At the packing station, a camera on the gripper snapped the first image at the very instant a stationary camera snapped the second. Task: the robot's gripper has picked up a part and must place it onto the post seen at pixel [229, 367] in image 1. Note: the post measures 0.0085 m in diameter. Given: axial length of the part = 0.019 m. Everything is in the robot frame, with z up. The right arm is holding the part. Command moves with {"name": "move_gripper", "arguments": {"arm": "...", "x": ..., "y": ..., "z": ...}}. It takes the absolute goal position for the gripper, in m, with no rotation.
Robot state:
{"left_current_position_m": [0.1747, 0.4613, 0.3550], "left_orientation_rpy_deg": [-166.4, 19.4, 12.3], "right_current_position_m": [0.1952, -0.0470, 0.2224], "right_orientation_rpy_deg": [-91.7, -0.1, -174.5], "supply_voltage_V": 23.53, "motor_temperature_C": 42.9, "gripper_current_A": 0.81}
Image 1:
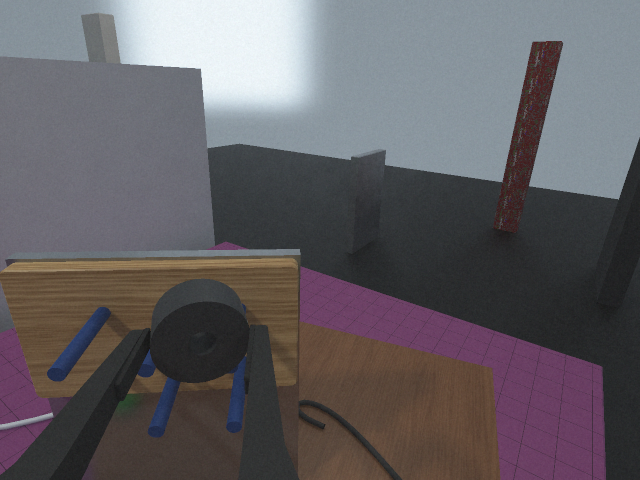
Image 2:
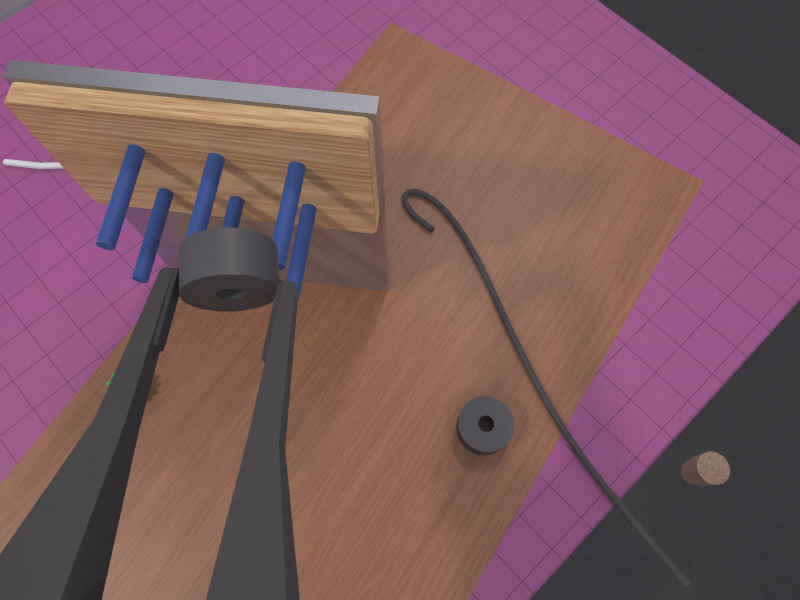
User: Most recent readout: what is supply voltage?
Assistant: 23.53 V
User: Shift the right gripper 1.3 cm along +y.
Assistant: {"name": "move_gripper", "arguments": {"arm": "right", "x": 0.1952, "y": -0.0340, "z": 0.2224}}
